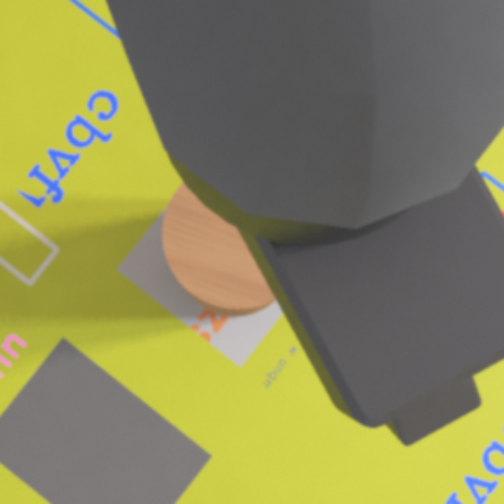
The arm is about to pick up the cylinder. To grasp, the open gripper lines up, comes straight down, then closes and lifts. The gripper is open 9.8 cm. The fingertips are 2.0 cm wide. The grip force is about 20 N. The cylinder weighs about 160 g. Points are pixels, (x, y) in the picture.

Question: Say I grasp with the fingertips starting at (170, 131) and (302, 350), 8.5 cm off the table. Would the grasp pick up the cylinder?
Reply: Yes
